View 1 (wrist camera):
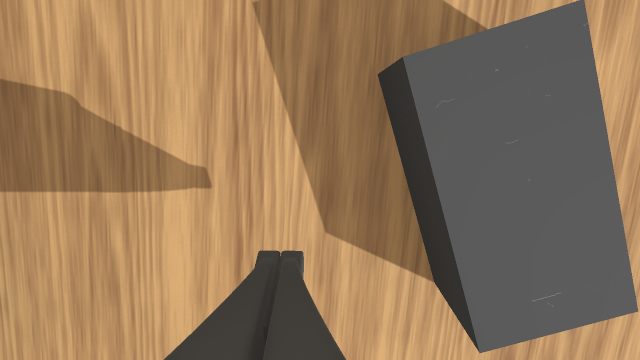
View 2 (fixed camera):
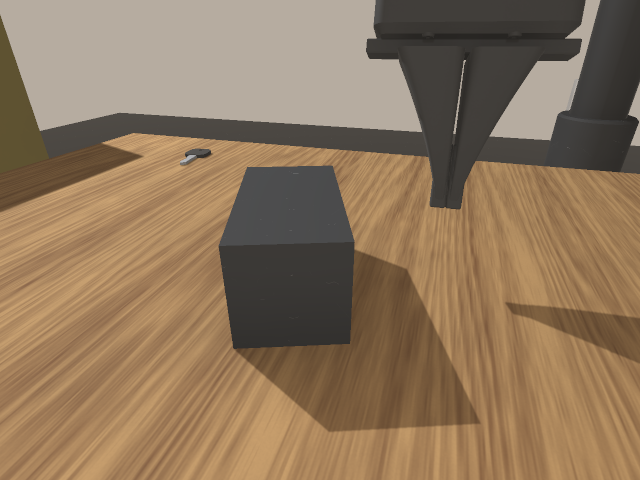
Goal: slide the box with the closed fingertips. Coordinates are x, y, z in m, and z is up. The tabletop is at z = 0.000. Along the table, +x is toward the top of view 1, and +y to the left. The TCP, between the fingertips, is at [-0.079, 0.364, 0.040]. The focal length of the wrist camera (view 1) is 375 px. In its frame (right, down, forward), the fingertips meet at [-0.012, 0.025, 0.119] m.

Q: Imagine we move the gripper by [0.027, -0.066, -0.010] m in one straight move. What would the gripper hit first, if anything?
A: The box

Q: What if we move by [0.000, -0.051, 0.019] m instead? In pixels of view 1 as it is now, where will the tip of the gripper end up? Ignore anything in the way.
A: [463, 288]

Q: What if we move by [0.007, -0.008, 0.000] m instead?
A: [306, 240]

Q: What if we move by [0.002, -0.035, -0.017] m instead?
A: [383, 236]

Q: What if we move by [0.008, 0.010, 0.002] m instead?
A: [248, 237]

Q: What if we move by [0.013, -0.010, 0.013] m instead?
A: [311, 235]

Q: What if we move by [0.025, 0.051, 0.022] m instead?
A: [63, 200]

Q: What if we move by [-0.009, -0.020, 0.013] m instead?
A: [347, 306]
